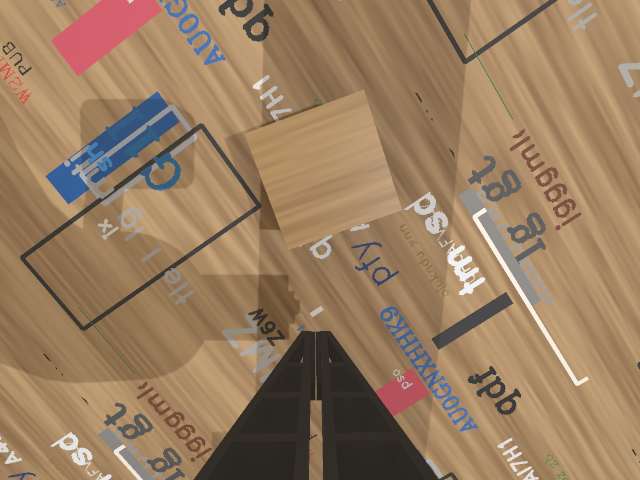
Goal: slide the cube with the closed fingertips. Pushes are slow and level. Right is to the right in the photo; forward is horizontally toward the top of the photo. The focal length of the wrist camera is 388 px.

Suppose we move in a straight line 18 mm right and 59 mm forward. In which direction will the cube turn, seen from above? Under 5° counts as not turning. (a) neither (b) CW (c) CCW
c

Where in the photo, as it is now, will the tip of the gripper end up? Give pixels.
(364, 184)

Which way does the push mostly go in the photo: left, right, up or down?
up

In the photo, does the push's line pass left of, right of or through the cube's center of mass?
Right of it

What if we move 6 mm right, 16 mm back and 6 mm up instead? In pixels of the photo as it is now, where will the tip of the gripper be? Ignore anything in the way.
(331, 383)
